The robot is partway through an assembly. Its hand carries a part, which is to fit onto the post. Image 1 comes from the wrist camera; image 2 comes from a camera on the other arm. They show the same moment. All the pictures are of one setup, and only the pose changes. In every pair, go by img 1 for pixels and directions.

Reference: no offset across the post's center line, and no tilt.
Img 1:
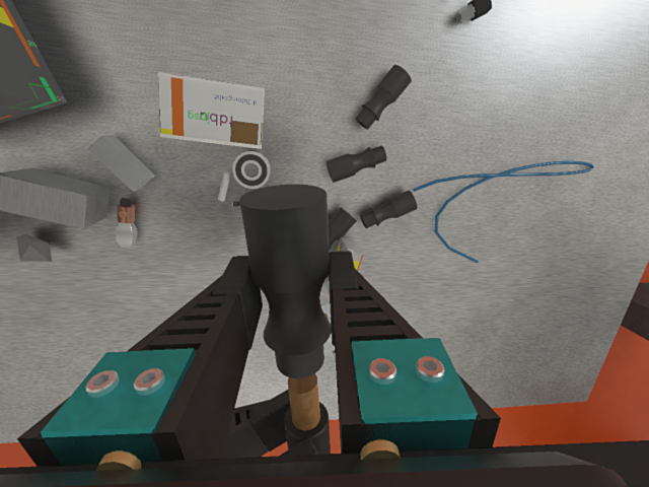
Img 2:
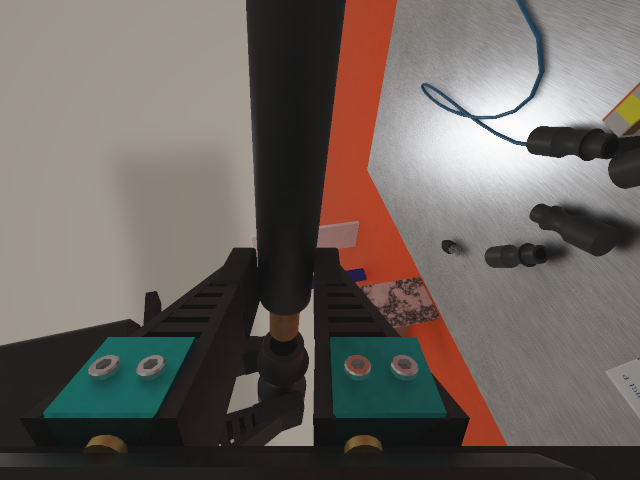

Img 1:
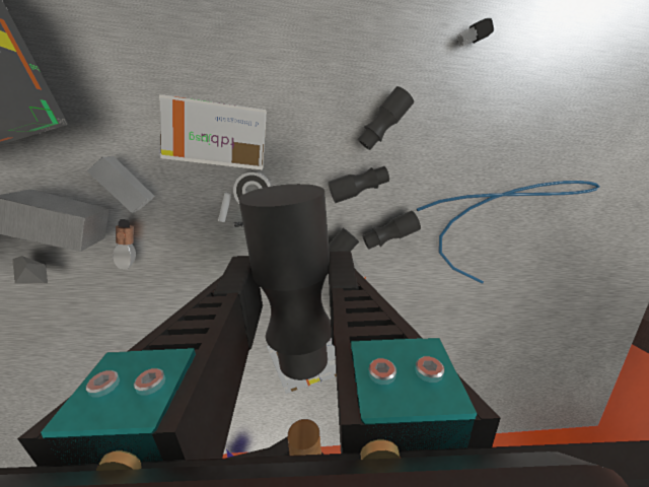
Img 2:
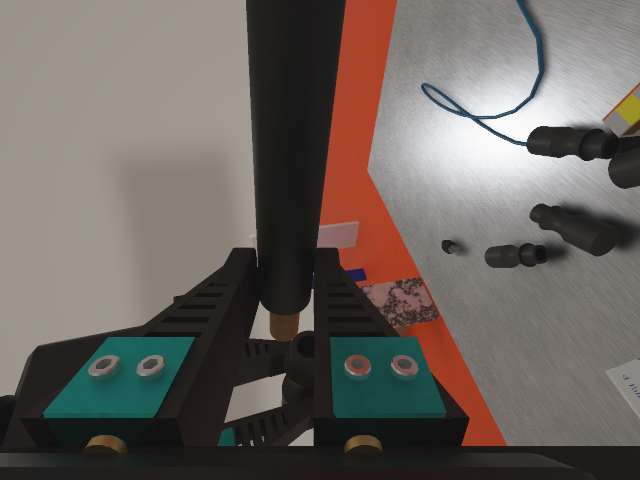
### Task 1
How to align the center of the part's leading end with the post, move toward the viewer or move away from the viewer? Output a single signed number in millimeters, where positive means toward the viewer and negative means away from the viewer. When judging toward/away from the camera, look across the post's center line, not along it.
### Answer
12.4

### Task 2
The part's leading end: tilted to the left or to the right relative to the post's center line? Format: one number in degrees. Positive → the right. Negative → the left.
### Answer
2

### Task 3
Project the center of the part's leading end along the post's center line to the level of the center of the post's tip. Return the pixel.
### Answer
x=307, y=402

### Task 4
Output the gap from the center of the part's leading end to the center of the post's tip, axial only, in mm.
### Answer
20.3
